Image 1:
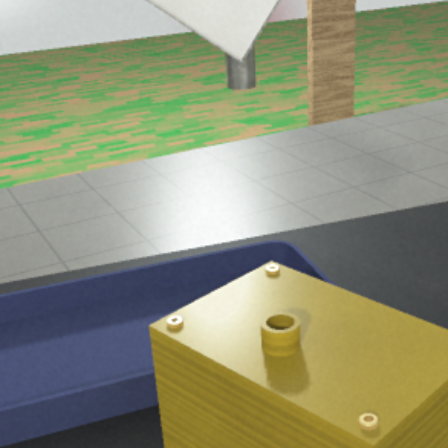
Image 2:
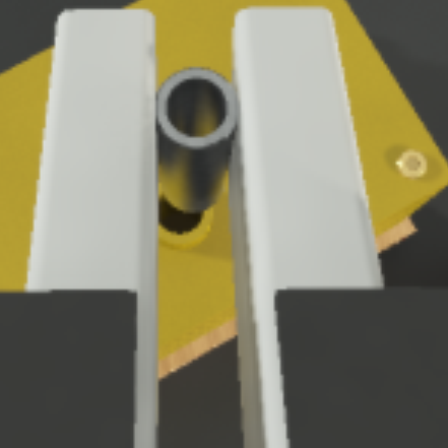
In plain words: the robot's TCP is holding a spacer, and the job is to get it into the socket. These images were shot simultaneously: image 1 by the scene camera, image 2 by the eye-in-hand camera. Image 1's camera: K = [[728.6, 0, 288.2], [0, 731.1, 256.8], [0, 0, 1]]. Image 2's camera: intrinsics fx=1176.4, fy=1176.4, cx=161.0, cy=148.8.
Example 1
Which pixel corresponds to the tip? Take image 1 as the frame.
[241, 86]
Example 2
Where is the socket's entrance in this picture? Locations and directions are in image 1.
[280, 322]
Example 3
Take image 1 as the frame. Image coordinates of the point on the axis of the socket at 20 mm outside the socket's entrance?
[278, 257]
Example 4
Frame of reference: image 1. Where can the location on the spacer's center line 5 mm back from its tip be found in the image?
[240, 64]
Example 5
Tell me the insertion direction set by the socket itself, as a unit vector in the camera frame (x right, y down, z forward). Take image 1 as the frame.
[0.02, 0.89, 0.45]
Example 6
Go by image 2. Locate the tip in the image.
[192, 180]
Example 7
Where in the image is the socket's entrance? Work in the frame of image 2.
[179, 209]
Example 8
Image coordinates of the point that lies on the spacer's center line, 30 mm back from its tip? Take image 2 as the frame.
[196, 109]
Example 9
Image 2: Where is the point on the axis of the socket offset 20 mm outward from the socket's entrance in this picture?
[180, 187]
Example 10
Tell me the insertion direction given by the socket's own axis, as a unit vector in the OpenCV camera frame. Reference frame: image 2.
[0.01, 0.21, 0.98]
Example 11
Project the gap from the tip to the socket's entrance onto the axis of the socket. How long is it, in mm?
65.9 mm
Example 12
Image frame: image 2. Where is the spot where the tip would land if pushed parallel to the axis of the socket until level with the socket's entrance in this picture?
[185, 258]
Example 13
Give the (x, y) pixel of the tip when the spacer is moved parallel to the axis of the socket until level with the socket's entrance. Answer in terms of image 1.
[254, 329]
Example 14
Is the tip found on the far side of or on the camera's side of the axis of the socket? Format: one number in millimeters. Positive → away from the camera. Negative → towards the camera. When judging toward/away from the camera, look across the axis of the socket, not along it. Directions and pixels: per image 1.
-3.2
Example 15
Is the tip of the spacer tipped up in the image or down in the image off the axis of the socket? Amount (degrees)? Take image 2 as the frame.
0.0 degrees
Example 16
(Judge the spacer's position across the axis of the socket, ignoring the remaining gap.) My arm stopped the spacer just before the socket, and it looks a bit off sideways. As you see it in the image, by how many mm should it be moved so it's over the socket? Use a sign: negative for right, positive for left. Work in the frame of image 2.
+1.0 mm
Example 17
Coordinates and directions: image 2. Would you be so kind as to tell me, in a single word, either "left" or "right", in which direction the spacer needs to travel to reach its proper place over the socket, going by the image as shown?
left
